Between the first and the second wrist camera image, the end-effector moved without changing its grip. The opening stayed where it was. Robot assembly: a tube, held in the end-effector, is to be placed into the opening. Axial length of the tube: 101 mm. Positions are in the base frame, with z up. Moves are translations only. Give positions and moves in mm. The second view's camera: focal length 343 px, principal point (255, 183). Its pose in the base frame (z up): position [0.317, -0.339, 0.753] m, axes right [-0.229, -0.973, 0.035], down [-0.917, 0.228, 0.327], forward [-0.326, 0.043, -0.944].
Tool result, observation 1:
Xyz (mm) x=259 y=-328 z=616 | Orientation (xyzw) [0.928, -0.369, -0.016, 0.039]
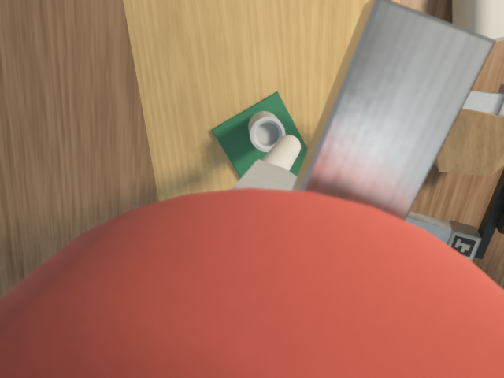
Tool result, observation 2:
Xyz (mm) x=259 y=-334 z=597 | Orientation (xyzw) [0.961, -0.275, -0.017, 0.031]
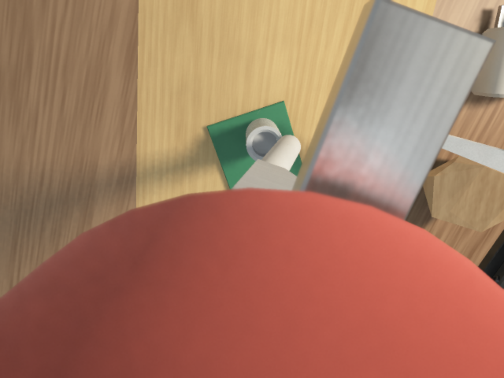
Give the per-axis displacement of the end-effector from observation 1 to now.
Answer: x=0 y=-6 z=-19
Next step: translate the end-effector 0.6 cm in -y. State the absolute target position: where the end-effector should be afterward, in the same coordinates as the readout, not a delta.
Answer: x=259 y=-340 z=597
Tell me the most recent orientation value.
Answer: [0.961, -0.275, -0.017, 0.031]
